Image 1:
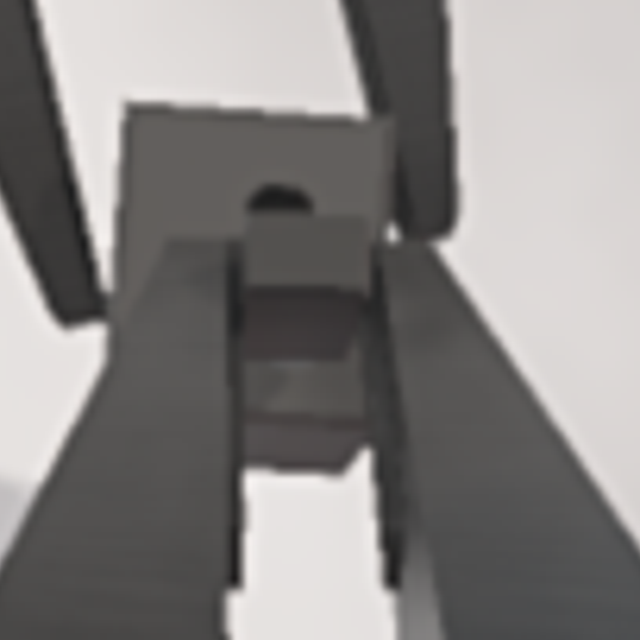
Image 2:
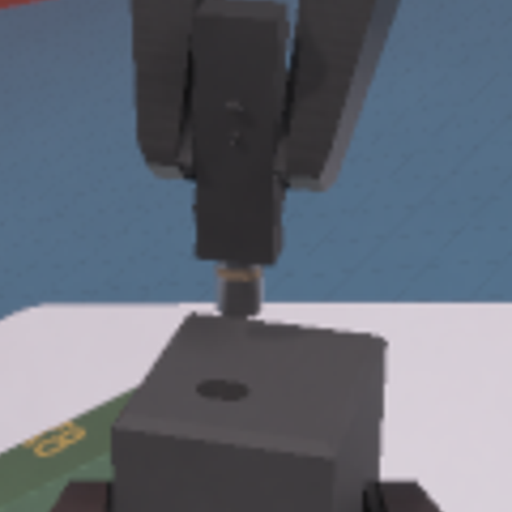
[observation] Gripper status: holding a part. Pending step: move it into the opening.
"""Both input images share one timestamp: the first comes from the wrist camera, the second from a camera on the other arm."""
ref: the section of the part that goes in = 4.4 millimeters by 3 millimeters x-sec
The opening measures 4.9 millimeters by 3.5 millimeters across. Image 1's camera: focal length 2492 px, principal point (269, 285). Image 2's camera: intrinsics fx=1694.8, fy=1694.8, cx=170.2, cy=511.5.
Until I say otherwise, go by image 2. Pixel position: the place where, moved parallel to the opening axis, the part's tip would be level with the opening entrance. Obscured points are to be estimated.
(238, 339)
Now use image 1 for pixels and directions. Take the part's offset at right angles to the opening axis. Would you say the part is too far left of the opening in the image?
No
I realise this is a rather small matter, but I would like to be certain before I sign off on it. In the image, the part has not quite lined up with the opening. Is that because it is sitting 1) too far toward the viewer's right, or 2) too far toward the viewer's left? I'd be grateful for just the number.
1
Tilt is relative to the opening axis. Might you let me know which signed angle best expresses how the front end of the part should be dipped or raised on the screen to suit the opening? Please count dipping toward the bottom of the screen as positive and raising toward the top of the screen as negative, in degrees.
-3°
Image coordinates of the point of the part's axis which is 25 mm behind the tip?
(305, 263)
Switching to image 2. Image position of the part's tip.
(238, 310)
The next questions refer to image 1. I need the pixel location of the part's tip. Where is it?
(291, 344)
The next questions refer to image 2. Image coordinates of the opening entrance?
(222, 390)
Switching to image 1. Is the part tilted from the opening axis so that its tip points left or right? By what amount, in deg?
Right, 1 degree
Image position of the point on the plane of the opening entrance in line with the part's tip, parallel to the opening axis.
(289, 350)
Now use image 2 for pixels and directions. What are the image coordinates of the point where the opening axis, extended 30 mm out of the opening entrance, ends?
(223, 58)
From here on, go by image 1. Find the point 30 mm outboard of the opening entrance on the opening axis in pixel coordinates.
(301, 113)
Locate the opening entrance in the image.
(279, 209)
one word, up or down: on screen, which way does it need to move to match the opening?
up
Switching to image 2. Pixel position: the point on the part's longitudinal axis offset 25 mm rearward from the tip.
(240, 49)
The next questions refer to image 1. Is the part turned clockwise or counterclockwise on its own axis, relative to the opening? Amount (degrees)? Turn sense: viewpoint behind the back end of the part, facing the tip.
Counterclockwise, 3 degrees
